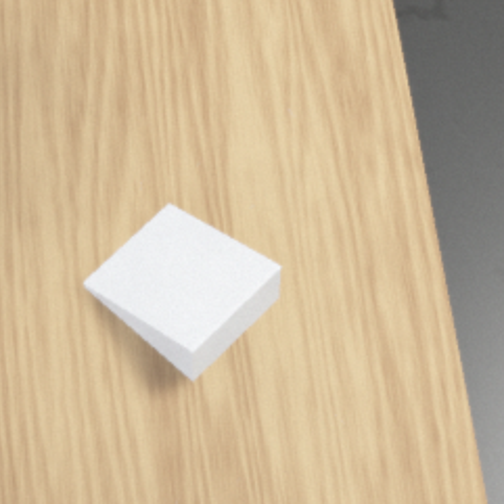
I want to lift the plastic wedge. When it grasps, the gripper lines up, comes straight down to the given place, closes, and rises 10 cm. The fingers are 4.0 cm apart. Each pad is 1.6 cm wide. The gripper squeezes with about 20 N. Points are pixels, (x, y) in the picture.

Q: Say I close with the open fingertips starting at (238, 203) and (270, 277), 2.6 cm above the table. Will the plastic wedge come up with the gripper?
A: No
